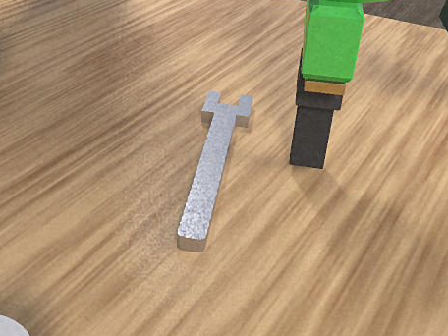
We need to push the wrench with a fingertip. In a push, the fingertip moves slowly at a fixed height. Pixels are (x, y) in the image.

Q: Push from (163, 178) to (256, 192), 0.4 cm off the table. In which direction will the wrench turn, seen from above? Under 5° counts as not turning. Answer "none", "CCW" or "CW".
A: CCW
